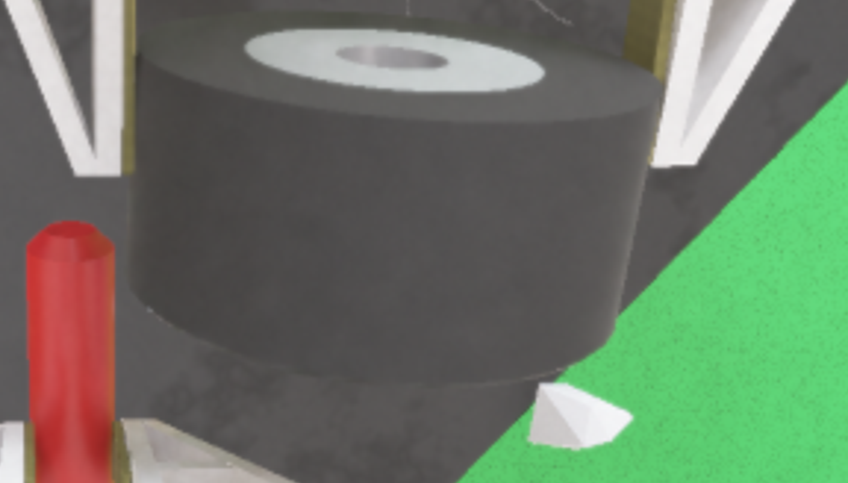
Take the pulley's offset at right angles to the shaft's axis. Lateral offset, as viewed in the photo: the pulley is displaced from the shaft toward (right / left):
Right

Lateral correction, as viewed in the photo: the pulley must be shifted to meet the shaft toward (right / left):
Left

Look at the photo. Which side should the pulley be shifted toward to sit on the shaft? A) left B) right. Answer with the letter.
A

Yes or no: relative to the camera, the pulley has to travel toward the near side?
No

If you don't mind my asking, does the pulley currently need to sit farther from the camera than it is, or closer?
farther

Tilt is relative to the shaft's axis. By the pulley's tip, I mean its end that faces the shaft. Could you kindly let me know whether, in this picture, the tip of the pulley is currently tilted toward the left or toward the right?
The tip is tilted toward the left.

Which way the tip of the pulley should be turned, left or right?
It should be turned to the right.
